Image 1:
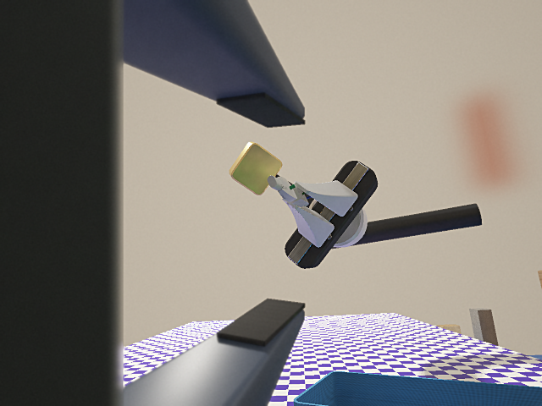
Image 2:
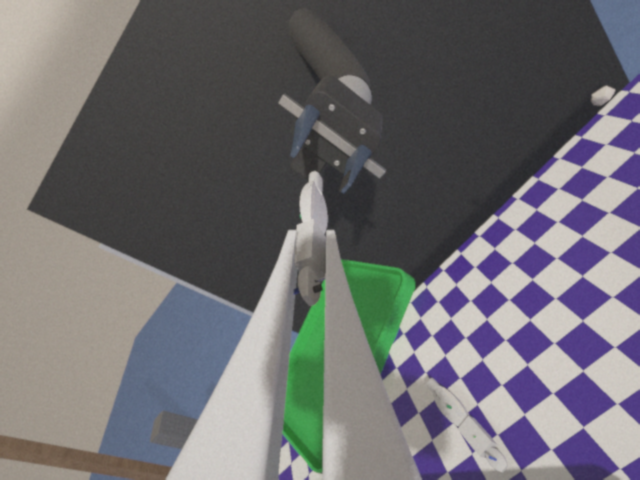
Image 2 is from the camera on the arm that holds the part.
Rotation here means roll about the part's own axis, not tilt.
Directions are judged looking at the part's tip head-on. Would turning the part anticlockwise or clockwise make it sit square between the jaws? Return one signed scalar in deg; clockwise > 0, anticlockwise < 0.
-26
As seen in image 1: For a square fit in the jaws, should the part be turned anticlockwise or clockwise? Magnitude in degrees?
Anticlockwise, 26°
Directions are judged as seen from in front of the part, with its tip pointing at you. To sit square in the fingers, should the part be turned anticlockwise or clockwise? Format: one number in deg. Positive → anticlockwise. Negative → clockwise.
+26
